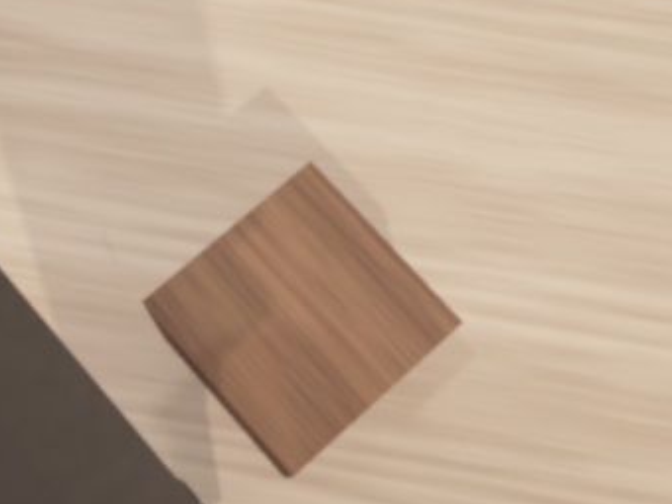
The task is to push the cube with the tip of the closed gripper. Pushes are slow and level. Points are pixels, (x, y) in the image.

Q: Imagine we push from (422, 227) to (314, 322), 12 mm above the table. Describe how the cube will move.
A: It slides along with almost no turn.
